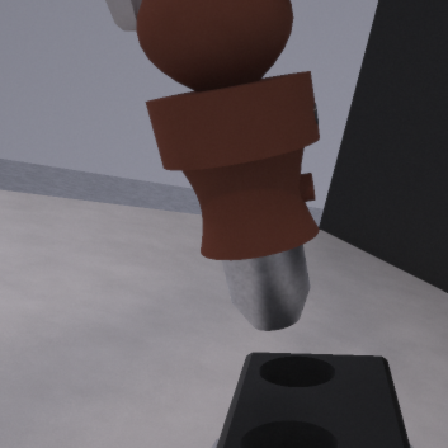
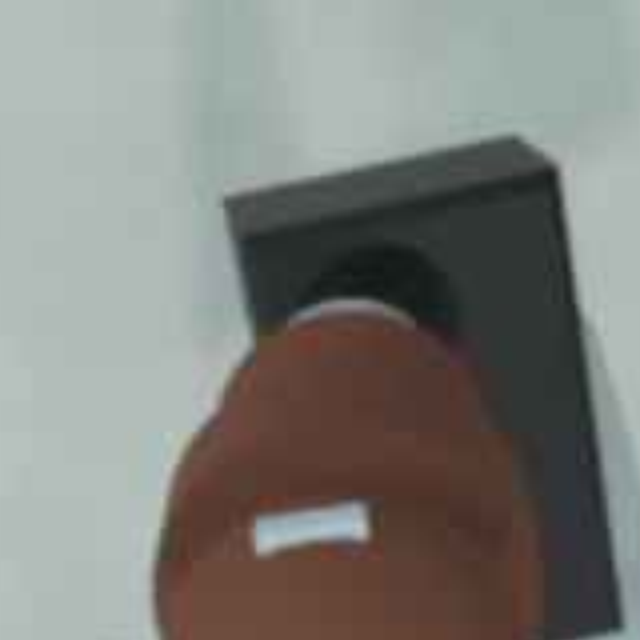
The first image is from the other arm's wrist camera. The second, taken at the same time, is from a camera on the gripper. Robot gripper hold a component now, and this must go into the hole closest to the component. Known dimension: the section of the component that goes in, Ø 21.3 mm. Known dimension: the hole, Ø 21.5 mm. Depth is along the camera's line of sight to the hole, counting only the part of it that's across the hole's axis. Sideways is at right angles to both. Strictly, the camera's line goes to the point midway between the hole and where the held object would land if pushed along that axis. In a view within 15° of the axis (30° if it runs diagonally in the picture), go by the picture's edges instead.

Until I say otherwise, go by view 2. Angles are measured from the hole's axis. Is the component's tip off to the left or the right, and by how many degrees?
The right, 11°
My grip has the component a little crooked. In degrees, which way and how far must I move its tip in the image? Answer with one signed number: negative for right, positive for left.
11°
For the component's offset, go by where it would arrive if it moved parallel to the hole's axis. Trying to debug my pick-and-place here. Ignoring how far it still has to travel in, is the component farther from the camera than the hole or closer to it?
Closer
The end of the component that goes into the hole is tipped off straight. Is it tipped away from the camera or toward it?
toward
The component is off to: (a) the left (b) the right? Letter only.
a
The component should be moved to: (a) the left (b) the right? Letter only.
b
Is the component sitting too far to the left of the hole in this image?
Yes
